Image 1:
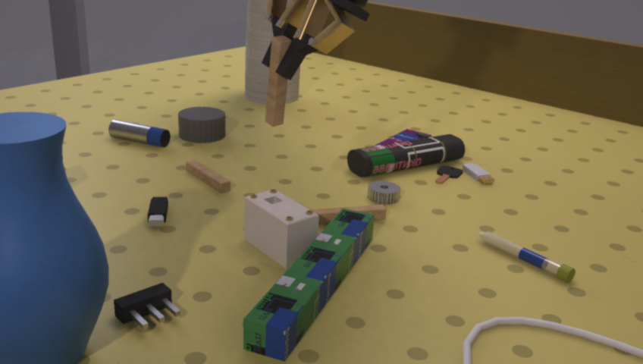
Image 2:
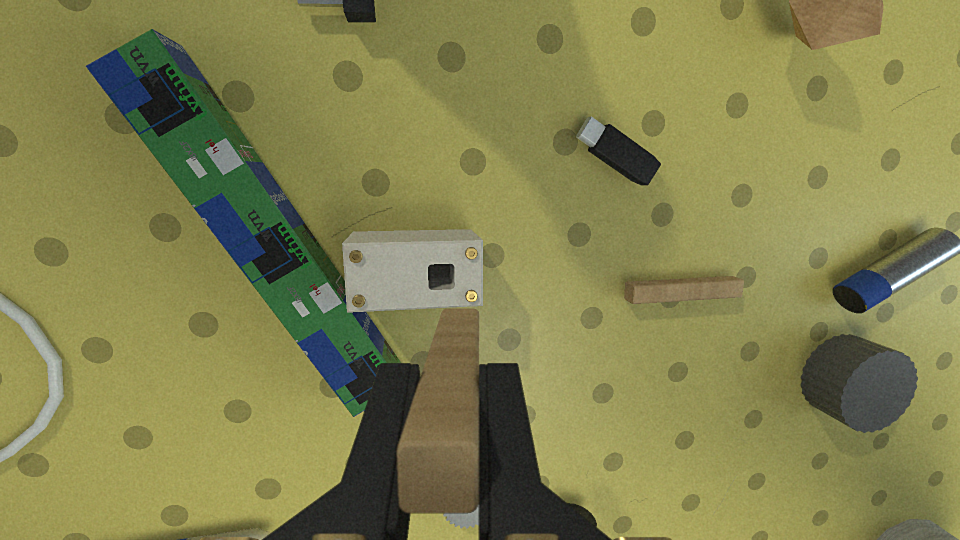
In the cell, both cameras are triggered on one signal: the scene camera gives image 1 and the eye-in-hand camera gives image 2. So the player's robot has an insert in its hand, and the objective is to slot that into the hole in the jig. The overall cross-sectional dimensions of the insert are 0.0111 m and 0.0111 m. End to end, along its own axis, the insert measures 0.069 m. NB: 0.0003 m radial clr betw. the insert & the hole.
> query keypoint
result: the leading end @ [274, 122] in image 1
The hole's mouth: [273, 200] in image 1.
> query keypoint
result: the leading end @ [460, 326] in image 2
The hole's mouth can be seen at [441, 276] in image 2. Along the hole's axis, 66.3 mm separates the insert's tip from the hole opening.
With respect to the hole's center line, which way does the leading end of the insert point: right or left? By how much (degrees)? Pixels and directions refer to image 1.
left, 3 degrees

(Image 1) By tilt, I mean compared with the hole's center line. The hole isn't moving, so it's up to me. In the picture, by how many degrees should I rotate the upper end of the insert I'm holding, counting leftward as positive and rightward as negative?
3°

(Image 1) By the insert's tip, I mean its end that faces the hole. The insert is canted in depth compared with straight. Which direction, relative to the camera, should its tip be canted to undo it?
Toward the camera

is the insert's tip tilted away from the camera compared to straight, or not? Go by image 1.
yes

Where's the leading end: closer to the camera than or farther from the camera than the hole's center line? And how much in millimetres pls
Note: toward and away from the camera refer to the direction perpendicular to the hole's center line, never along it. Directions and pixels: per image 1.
closer, 0.1 mm

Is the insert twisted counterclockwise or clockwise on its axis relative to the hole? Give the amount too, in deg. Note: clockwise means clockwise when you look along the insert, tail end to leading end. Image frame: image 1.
0 degrees
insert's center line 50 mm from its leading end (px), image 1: [279, 62]
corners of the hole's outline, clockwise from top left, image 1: [263, 199], [275, 196], [283, 200], [271, 204]
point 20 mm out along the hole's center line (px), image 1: [273, 177]
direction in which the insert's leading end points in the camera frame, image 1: [-0.12, 0.84, 0.52]
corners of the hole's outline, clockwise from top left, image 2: [427, 264], [454, 263], [454, 289], [428, 290]
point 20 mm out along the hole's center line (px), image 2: [445, 288]
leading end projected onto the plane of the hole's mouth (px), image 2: [442, 275]
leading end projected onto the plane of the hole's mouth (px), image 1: [272, 200]

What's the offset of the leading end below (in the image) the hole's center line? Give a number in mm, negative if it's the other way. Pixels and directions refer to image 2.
-0.8

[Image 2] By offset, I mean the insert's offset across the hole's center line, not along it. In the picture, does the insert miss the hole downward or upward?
It misses upward in the picture.
